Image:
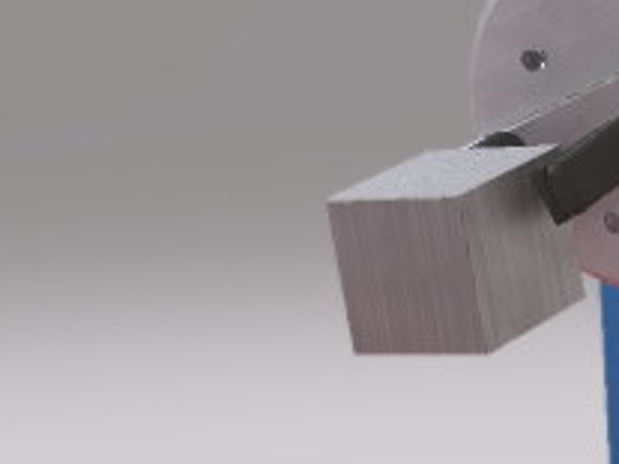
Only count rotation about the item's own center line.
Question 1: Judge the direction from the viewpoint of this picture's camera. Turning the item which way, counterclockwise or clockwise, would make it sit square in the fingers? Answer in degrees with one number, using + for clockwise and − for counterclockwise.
-19
